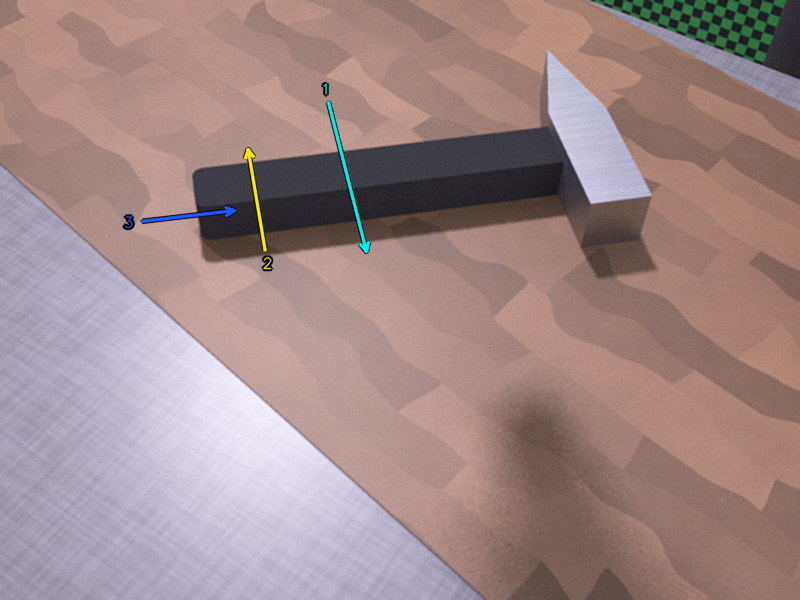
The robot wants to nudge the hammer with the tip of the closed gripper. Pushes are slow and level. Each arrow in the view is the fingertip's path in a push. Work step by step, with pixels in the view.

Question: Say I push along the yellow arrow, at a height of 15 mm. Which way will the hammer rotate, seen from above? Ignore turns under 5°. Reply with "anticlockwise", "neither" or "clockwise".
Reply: Center of mass: (565, 159)
Path: (265, 250) to (248, 149)
Looking along the push, its line passes 129 mm left of the center of mass.
Pushing on the left turns it clockwise.
Answer: clockwise
